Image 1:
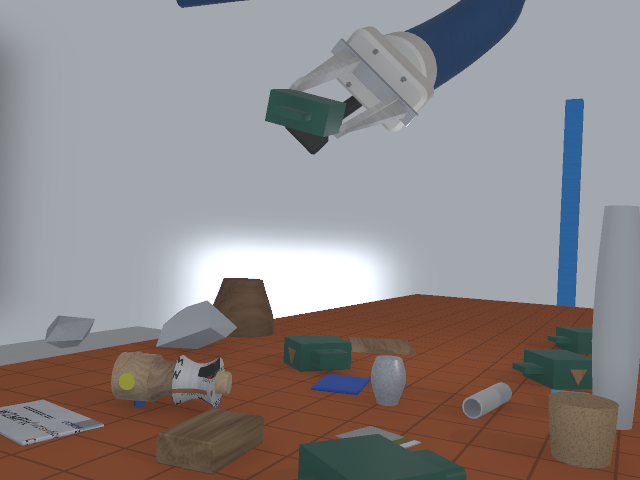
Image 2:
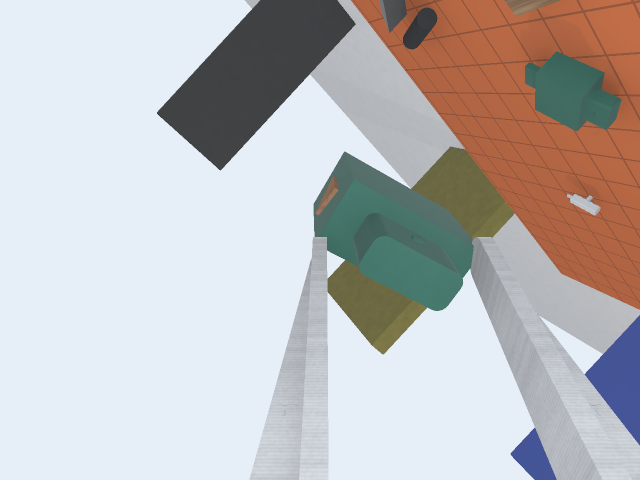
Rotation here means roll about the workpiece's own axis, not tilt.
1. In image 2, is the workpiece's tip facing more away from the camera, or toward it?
Away

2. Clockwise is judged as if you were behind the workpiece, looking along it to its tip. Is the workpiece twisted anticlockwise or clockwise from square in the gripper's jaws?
Clockwise

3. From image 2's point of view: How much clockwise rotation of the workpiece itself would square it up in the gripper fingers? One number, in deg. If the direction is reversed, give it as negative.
-30

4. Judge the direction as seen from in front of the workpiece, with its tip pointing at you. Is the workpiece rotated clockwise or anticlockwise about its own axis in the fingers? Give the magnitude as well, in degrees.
Anticlockwise, 30°

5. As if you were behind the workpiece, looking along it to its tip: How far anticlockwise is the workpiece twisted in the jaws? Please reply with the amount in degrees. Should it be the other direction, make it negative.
-30
